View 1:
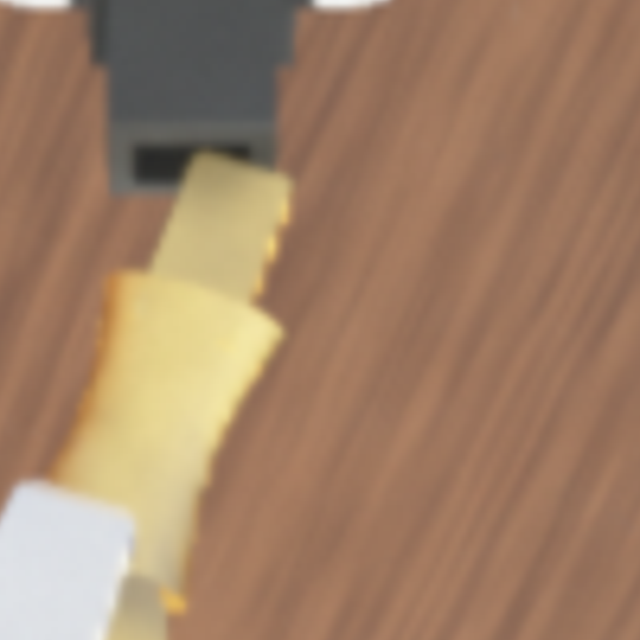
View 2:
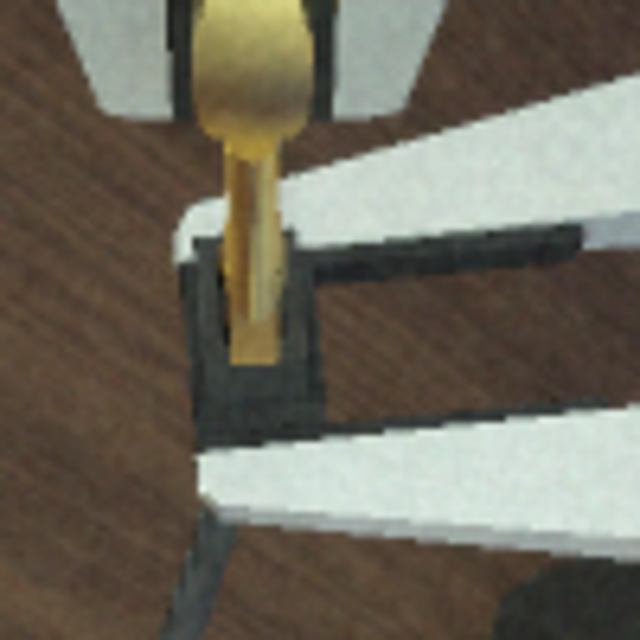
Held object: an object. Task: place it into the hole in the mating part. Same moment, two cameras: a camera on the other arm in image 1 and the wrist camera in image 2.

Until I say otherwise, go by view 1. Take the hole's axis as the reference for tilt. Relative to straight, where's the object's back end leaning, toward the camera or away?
It's leaning toward the camera.

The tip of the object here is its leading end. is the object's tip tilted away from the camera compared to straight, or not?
yes

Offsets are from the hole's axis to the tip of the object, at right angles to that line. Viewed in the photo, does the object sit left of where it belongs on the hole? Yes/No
No

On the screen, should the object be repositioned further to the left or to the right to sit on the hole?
It should be repositioned further to the left.

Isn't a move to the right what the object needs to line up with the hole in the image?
No

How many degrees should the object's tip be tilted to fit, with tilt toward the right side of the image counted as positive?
-18°

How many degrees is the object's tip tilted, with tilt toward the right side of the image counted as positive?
18°

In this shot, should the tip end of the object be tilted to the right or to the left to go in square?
It should be tilted to the left.
